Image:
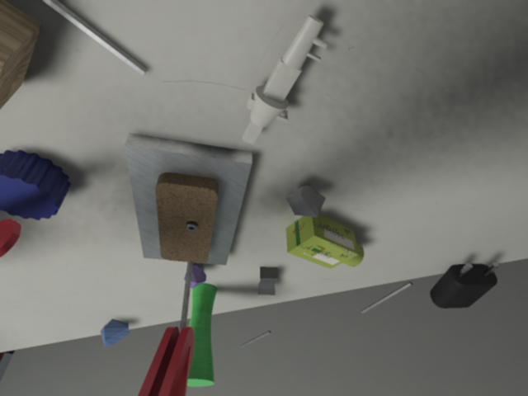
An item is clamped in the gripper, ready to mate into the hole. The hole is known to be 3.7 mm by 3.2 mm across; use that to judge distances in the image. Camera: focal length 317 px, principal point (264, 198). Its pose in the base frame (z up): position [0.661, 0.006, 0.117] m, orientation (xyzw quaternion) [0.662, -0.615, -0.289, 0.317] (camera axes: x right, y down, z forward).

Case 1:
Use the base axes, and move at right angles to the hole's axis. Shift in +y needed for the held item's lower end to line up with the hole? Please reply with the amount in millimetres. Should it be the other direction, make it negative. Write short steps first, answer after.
Move right ≈ -2.3 mm, along [-0.18, -0.98, 0.00]
Move away from the camera ≈ -7.3 mm, along [-0.98, 0.18, 0.00]
y: -2.3 × -0.98 + -7.3 × 0.18 = 0.9 mm
So: 0.9
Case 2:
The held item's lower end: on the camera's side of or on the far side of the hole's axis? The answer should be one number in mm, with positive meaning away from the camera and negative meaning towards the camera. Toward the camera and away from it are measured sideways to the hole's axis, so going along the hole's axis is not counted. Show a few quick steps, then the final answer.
Tip at (190, 261), hole at (191, 228)
Gap along the axis ≈ 16.6 mm
Pushed straight in, it lands at (194, 235)
Its miss has a component of 7.0 px away from the camera
Scale that way ≈ 0.96 px/mm
Offset = 7.0 / 0.96 = 7.3 mm
So: 7.3
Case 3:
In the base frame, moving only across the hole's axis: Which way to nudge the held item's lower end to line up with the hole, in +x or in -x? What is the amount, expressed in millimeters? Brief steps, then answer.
Move right ≈ -2.3 mm, along [-0.18, -0.98, 0.00]
Move away from the camera ≈ -7.3 mm, along [-0.98, 0.18, 0.00]
x: -2.3 × -0.18 + -7.3 × -0.98 = 7.6 mm
So: +x, 7.6 mm
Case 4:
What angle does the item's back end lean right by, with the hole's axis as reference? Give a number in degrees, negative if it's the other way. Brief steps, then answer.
Tip at (190, 261)
30 mm back along its center line: (184, 318)
If it were straight, that would be at (181, 318)
The difference has a component of 2.7 px right
At about 2.12 px/mm, that's 2.7 / 2.12 = 1.3 mm
Its back end leans asin(1.3 / 30) = 2° that way, so its tip points left
So: 2
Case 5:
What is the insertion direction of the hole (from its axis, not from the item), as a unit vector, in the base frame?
[0.00, 0.00, -1.00]
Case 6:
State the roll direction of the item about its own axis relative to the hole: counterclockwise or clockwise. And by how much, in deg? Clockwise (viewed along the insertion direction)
Unclear from this view: probably between 34 deg clockwise and 36 deg counterclockwise. A closer look or another angle would help.
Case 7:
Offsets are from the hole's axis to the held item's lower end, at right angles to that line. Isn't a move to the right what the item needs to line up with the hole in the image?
No
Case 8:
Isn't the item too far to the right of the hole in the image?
Yes
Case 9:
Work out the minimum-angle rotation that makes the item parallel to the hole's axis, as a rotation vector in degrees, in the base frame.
[-2, 2, 0]
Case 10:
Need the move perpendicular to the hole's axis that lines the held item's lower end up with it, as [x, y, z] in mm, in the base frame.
[7.6, 1.0, 0.0]
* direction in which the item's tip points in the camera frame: [-0.04, -0.80, 0.60]
